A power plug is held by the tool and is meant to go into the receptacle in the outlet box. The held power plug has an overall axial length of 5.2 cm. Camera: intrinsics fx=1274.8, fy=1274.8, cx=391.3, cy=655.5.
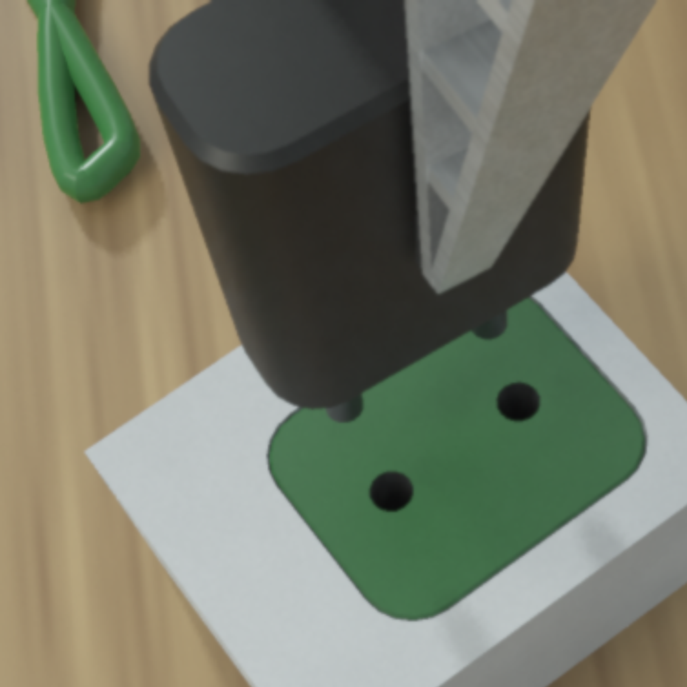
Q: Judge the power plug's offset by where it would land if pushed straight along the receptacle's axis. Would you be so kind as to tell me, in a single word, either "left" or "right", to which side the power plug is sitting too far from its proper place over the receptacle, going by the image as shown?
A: left

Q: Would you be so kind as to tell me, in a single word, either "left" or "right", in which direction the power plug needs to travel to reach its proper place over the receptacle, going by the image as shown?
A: right

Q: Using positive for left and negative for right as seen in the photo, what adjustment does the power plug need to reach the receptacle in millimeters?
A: -3.6 mm

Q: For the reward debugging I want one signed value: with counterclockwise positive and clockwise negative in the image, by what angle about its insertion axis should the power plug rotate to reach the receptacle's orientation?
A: 5°

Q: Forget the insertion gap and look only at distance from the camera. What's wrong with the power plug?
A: Too far from the camera.
